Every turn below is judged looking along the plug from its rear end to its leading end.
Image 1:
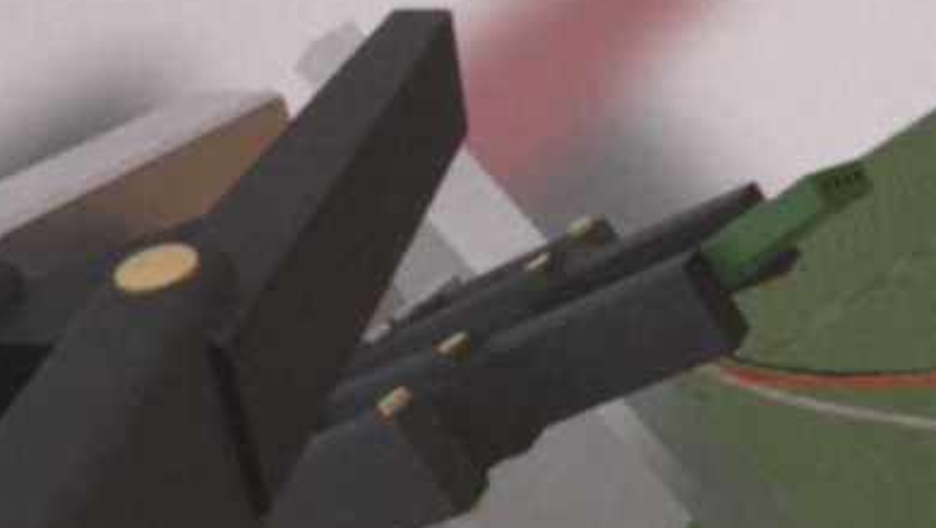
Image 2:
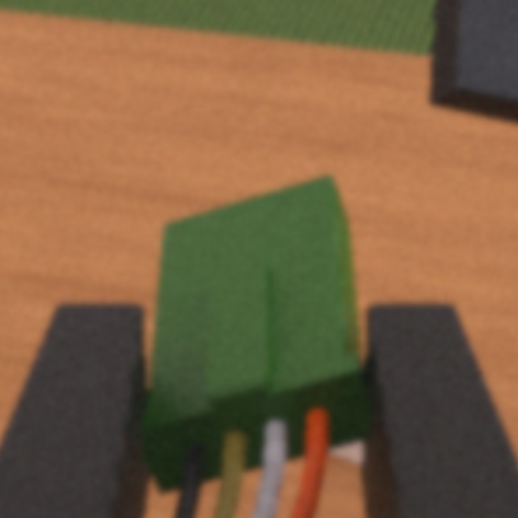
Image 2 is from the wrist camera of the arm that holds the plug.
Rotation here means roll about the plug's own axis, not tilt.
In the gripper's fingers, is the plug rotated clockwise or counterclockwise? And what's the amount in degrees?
18.8° counterclockwise
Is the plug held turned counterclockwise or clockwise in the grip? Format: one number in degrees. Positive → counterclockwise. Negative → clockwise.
18.8
